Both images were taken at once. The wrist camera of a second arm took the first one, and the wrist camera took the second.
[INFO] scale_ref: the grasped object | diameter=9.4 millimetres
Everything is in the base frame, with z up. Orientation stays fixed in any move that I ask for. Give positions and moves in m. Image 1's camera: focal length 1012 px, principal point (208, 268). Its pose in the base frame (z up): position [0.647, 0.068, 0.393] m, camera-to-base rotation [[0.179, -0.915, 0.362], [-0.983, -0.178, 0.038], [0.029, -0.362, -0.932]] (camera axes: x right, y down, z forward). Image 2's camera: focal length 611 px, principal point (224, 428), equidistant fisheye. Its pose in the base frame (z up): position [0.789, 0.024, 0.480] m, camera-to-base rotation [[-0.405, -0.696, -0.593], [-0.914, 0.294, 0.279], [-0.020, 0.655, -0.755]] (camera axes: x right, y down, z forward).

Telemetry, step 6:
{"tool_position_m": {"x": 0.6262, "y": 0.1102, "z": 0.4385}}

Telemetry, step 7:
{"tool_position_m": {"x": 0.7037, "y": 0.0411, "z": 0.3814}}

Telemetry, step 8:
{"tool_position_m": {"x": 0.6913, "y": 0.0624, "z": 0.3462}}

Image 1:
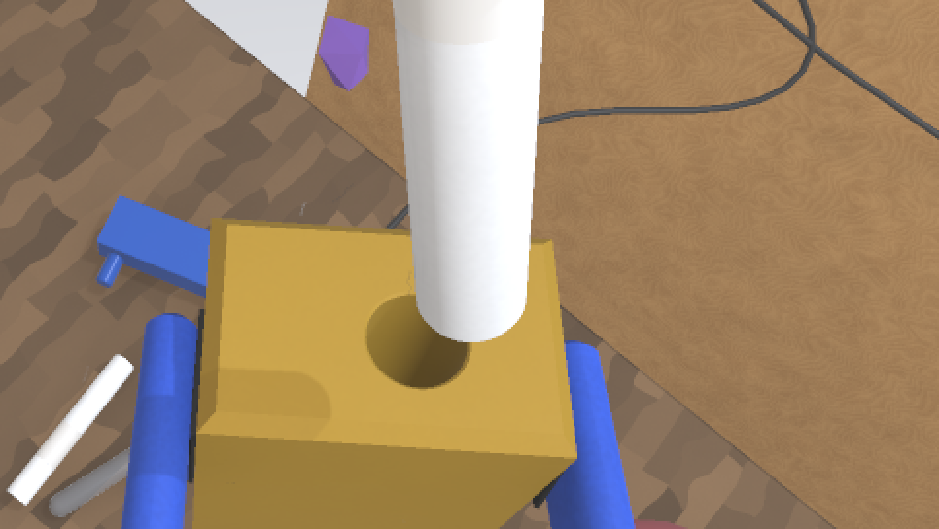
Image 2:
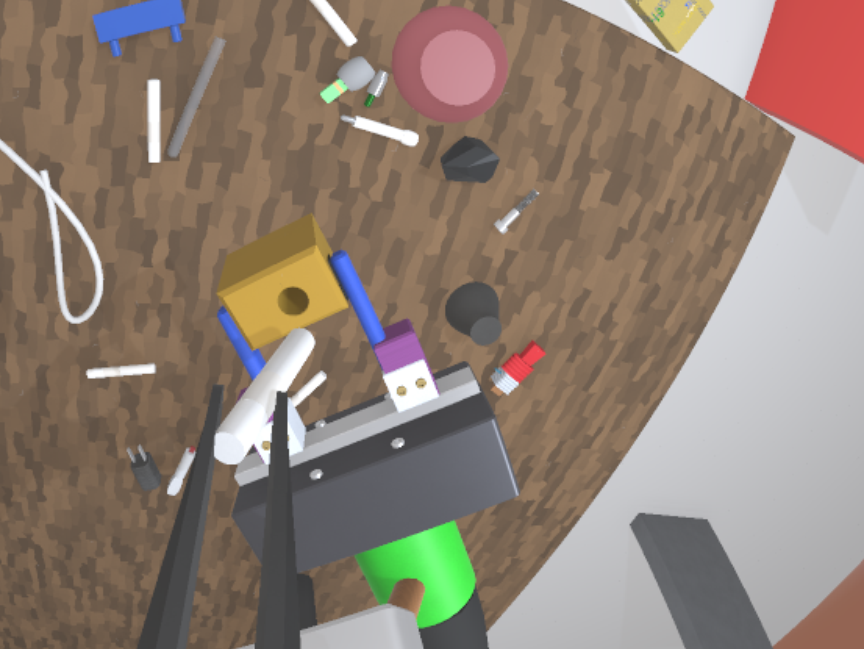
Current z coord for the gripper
0.3462
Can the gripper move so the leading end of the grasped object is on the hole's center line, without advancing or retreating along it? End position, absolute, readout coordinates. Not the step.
{"x": 0.6969, "y": 0.0634, "z": 0.3455}
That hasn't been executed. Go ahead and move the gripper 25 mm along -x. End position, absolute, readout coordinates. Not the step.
{"x": 0.6663, "y": 0.0624, "z": 0.3462}
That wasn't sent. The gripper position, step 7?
{"x": 0.7037, "y": 0.0411, "z": 0.3814}
